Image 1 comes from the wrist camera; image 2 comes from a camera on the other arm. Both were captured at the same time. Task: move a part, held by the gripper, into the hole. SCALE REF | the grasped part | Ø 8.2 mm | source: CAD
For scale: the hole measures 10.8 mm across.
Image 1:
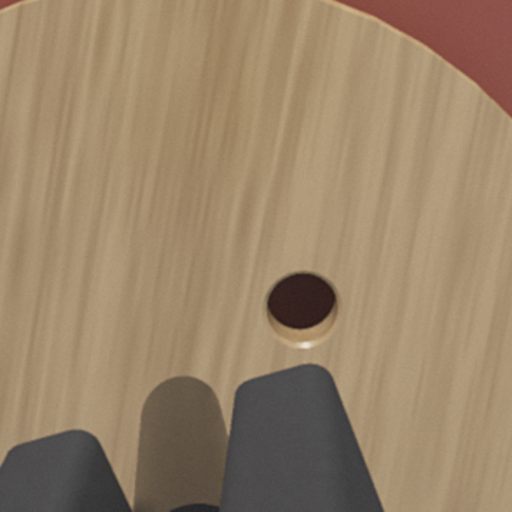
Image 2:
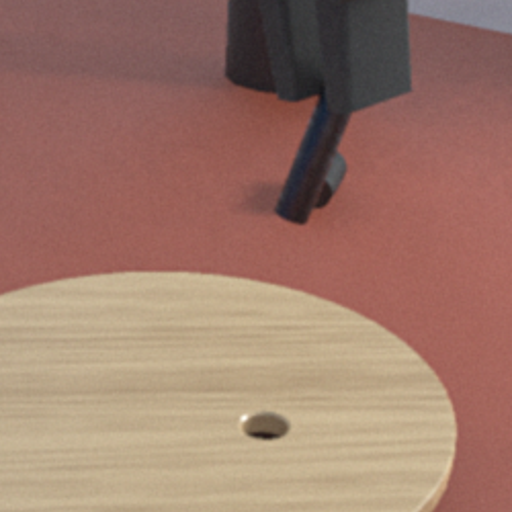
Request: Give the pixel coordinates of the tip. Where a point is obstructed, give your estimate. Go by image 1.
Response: [181, 418]
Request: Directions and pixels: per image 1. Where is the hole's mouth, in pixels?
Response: [302, 309]
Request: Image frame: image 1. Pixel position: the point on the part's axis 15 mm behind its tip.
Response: [184, 458]
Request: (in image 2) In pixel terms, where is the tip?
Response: [290, 215]
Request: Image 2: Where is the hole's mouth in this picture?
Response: [265, 425]
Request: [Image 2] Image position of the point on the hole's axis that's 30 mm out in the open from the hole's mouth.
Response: [273, 307]
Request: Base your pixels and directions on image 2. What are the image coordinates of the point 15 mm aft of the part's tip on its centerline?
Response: [314, 156]
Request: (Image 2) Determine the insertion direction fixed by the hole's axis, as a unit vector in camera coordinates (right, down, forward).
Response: [-0.09, 0.92, 0.38]
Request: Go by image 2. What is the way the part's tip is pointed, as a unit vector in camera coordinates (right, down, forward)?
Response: [-0.37, 0.86, 0.35]
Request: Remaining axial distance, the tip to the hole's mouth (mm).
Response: 45.2 mm
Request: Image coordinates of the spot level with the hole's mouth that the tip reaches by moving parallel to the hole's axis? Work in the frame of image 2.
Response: [277, 389]
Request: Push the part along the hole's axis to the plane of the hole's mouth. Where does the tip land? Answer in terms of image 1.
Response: [205, 262]
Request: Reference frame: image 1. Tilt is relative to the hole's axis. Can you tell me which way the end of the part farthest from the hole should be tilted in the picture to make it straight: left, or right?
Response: Left
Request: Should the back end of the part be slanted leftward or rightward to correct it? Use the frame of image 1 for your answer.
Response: It should be slanted leftward.
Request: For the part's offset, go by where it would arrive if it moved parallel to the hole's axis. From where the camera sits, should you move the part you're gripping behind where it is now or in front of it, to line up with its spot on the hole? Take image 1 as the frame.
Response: Behind
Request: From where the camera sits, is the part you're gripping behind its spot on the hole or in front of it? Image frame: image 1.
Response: In front
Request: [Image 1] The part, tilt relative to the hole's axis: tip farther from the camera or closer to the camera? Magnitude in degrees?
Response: 15° farther
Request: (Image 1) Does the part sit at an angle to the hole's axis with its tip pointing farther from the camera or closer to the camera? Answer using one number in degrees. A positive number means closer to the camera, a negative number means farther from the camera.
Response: -15
